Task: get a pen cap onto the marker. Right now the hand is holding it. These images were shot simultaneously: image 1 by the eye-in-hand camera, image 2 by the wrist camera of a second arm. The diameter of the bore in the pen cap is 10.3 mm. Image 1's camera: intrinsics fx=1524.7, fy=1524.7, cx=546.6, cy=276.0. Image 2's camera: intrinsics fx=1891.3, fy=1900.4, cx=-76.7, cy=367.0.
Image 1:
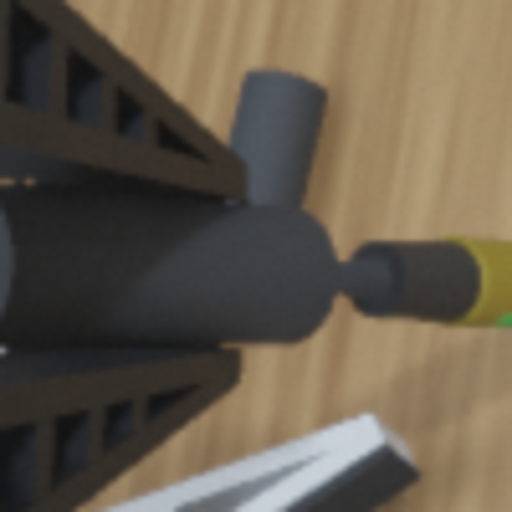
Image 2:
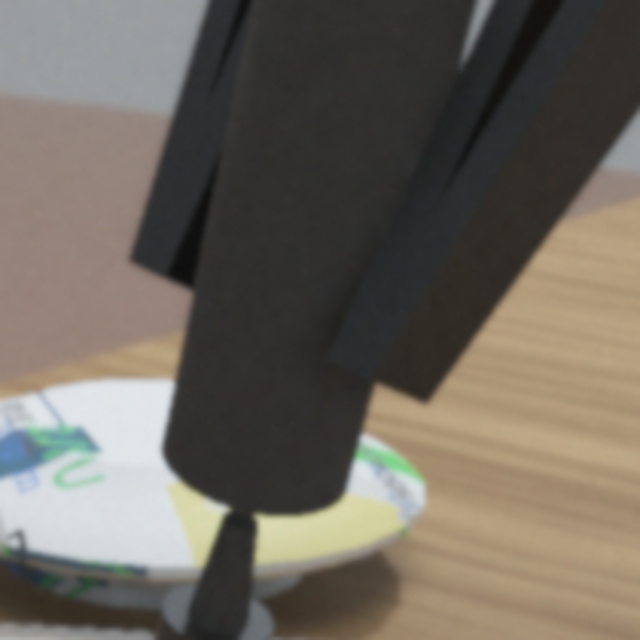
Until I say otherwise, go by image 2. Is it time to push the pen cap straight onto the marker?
Yes. It's lined up and straight, so slide it straight on.
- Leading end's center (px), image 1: [289, 276]
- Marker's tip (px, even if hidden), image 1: [319, 277]
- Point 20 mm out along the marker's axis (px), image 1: [160, 271]
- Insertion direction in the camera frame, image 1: [0.56, 0.02, 0.83]
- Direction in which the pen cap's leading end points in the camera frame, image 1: [0.56, 0.02, 0.83]
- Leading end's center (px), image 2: [253, 468]
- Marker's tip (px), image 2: [240, 520]
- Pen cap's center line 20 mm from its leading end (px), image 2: [317, 199]
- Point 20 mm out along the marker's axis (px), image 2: [303, 259]
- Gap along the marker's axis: 4.2 mm
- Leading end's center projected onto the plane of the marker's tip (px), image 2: [240, 520]
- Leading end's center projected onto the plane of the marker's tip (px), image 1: [319, 277]
